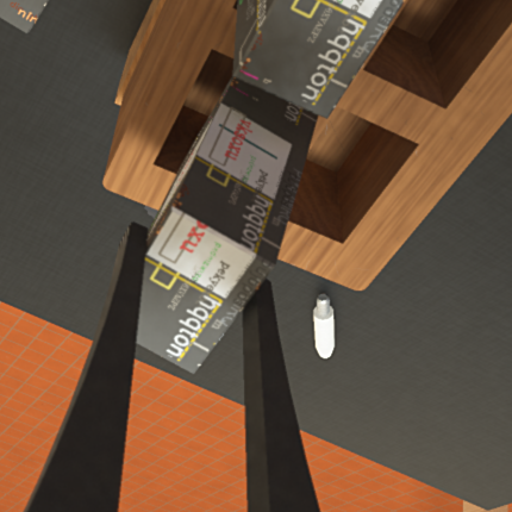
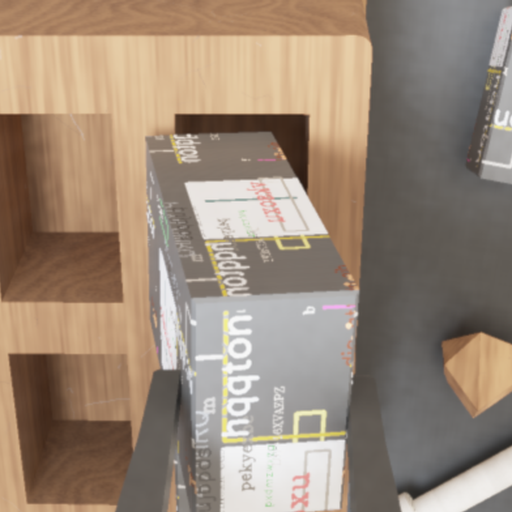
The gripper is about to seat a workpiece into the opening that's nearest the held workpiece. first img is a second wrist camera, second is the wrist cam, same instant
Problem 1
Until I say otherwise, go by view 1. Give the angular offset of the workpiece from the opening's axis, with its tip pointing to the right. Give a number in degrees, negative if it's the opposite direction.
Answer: 10
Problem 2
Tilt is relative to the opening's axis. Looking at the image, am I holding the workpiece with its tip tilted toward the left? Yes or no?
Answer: No
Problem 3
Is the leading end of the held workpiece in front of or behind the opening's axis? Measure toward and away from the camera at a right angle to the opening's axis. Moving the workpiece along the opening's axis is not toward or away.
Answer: behind
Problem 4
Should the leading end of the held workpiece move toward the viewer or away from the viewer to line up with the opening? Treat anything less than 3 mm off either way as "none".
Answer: none
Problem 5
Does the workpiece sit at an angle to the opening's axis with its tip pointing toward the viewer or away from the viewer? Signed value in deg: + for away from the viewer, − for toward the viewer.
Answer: 4
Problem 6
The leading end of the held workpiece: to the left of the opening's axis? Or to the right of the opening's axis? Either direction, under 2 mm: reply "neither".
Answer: right
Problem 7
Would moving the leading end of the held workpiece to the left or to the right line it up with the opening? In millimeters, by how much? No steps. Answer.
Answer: left, 6.5 mm
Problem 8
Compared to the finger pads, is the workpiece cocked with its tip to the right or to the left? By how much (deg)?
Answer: right, 11 degrees
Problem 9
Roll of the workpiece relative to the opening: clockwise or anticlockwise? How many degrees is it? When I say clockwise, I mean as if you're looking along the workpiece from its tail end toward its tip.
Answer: clockwise, 1 degree
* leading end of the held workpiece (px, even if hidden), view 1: (247, 136)
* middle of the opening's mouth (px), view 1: (222, 128)
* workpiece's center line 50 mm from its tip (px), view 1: (204, 245)
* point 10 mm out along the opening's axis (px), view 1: (221, 149)
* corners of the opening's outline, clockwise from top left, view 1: (211, 48), (299, 88), (232, 197), (152, 164)
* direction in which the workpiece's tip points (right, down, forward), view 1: [0.25, -0.64, 0.73]
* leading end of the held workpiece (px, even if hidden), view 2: (207, 227)
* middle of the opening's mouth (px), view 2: (242, 213)
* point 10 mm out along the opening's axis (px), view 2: (240, 234)
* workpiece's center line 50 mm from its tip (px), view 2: (250, 350)
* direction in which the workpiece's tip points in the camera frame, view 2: [-0.14, -0.56, 0.82]
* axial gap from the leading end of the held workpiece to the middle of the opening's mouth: 2.3 mm
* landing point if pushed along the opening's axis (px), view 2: (208, 222)
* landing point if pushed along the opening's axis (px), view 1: (248, 132)
